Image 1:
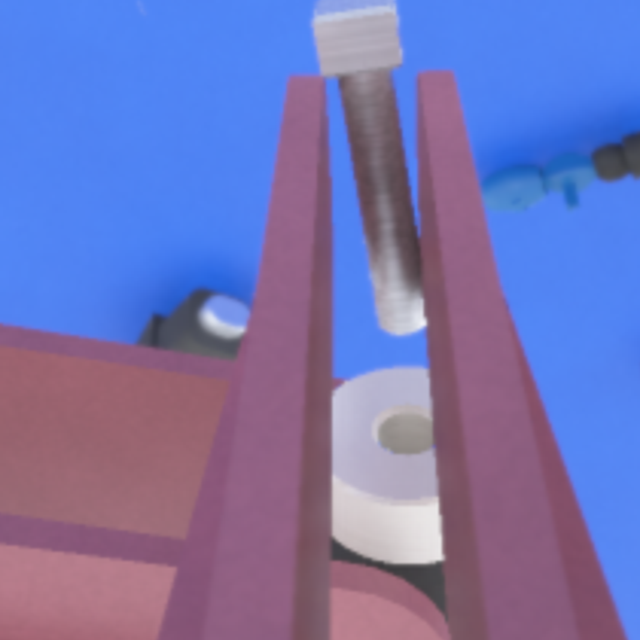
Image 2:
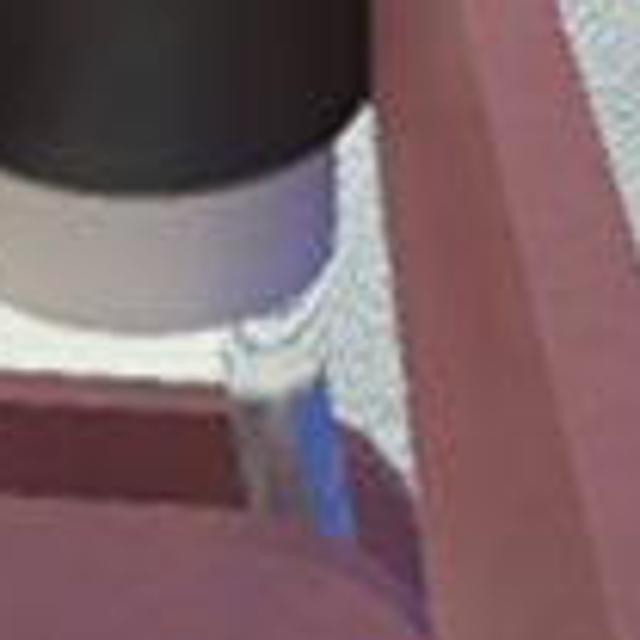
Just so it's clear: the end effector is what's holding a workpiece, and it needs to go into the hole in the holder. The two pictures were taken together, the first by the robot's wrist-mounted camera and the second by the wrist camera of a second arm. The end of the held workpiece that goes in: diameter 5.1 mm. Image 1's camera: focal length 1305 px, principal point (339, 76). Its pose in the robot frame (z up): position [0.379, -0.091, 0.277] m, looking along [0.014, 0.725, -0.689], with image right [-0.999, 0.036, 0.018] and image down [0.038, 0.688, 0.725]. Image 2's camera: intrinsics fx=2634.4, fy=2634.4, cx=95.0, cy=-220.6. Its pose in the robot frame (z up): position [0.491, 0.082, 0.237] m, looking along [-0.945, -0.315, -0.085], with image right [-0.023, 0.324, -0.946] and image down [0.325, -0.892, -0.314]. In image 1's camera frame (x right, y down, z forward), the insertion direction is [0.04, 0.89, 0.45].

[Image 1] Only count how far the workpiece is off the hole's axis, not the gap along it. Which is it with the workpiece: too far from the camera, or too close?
Too far from the camera, 6 mm.
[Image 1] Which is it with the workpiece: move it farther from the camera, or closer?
Move it closer to the camera, 6 mm.
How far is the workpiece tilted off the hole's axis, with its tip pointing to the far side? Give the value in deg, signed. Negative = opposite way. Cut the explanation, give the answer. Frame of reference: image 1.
-9
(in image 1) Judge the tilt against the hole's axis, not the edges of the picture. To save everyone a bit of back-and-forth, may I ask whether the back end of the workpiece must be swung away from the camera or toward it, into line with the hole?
Toward
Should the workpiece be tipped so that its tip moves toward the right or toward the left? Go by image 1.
Its tip should move toward the left.
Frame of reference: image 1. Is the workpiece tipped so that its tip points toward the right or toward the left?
Its tip points toward the right.
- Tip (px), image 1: (405, 323)
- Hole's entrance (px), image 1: (407, 429)
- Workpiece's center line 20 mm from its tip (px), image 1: (373, 130)
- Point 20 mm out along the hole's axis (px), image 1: (403, 252)
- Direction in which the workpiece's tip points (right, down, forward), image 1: [0.16, 0.94, 0.30]
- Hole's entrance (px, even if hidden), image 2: (144, 241)
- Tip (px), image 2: (275, 370)
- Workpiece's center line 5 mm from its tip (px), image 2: (291, 461)
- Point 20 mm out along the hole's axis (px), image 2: (148, 585)
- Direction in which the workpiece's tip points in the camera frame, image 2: [-0.17, -0.96, -0.20]
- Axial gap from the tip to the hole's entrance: 0.7 cm
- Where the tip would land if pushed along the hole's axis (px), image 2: (276, 239)
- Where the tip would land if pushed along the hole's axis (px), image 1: (406, 383)
